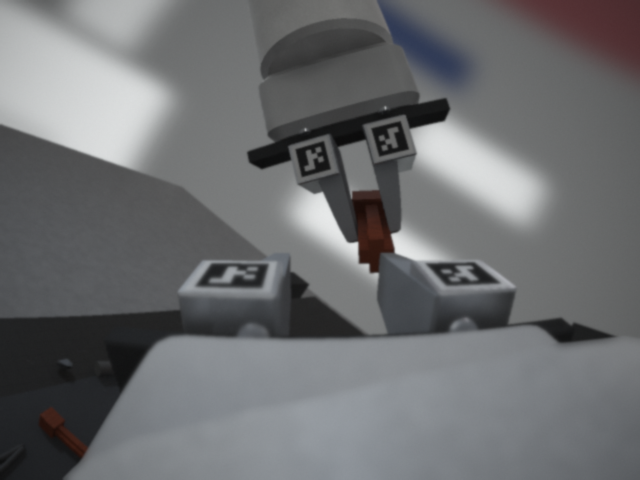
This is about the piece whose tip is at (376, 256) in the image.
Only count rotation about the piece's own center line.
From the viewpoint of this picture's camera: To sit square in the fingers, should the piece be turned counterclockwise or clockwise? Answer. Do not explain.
Counterclockwise

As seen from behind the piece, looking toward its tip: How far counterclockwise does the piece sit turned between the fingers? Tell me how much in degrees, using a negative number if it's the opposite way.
12

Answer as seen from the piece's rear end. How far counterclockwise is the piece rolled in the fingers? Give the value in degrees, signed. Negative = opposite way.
12

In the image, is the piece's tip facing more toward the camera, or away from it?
Toward

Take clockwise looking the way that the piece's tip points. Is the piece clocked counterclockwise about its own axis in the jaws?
Yes
